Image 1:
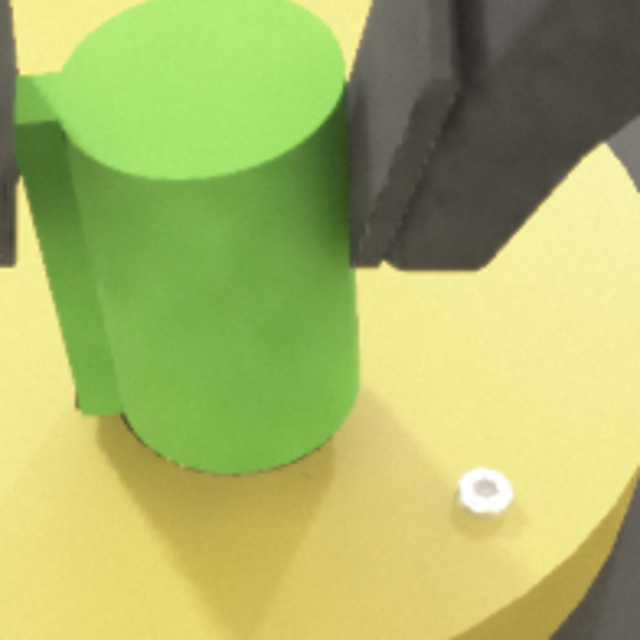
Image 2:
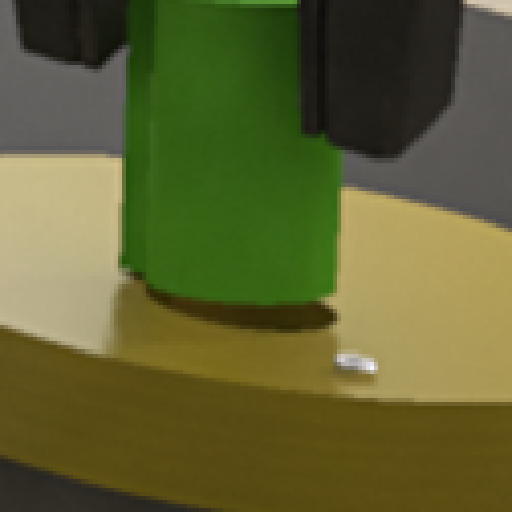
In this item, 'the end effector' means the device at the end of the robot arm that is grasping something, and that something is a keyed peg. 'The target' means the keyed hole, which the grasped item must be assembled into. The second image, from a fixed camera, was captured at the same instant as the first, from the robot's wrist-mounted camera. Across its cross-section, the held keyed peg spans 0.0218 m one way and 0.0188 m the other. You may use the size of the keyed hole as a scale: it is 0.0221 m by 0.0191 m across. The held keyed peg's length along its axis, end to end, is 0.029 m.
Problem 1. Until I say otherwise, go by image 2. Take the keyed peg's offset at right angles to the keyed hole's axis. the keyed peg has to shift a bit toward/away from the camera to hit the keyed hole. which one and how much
away, 1.8 mm
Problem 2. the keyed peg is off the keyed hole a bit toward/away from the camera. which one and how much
toward, 1.8 mm
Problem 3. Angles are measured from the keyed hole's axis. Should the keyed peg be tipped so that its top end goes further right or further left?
right
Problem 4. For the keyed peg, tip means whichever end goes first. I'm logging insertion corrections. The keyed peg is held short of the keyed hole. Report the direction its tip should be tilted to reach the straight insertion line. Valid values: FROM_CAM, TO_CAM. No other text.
FROM_CAM
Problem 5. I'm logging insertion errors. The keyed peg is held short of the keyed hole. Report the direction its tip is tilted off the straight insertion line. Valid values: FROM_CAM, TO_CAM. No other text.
TO_CAM
